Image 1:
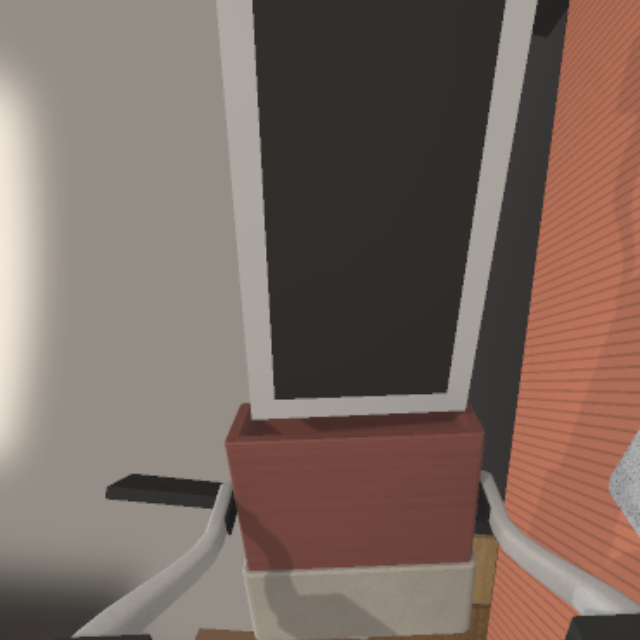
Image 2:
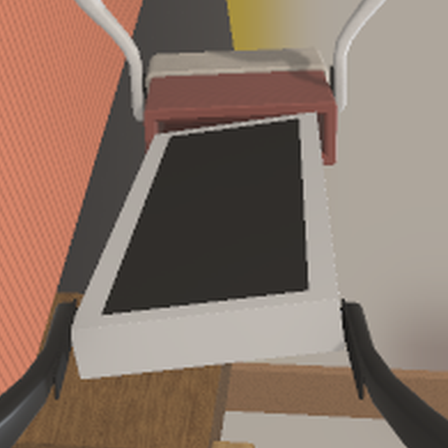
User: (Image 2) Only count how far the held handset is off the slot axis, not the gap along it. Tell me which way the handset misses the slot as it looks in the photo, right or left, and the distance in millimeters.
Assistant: Left, 1.2 millimeters
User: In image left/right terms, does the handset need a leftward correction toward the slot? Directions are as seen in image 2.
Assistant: No
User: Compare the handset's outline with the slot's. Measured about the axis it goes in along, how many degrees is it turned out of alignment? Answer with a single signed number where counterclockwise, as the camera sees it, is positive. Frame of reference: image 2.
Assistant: +7 degrees
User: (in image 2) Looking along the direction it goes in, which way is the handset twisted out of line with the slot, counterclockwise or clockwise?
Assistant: It's twisted 7° counterclockwise out of line.
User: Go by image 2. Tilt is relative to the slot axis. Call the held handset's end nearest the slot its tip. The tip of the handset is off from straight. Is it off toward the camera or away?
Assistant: away
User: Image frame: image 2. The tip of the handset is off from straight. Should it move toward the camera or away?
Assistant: toward
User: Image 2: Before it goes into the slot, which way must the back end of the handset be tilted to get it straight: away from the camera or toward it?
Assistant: The back end must be tilted 3° away from the camera.
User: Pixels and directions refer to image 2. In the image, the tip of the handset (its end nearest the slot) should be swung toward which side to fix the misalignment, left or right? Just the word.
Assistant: left
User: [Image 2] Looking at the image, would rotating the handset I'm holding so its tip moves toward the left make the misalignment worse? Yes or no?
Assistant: No
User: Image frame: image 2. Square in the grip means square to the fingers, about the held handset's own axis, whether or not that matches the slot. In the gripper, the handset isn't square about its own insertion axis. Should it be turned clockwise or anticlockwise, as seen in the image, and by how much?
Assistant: clockwise, 9°
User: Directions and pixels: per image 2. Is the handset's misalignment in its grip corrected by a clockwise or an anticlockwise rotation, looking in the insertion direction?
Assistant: Clockwise
